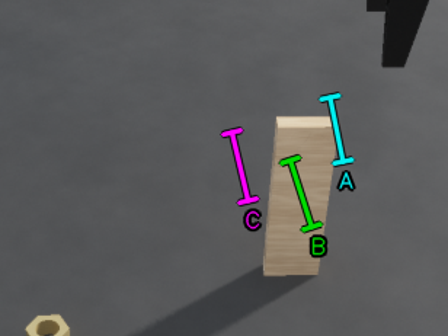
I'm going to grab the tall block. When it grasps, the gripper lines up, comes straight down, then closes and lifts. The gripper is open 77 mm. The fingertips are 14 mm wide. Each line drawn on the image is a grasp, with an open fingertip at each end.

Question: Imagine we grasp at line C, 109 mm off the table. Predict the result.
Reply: The fingers miss it, and close on air.
